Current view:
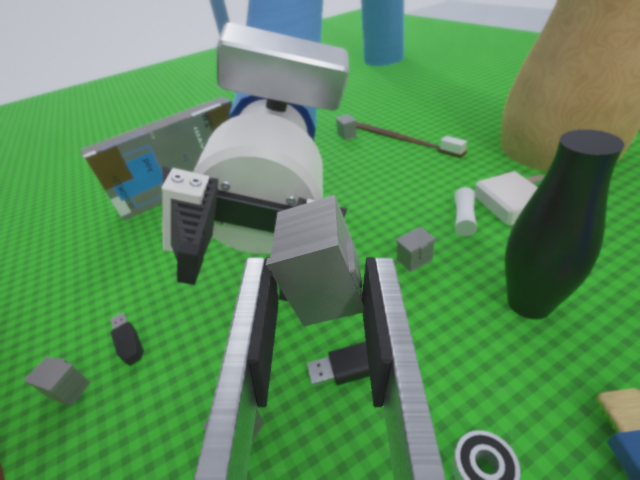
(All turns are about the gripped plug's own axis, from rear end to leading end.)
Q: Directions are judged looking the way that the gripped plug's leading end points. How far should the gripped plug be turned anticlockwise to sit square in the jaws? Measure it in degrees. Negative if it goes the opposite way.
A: -20
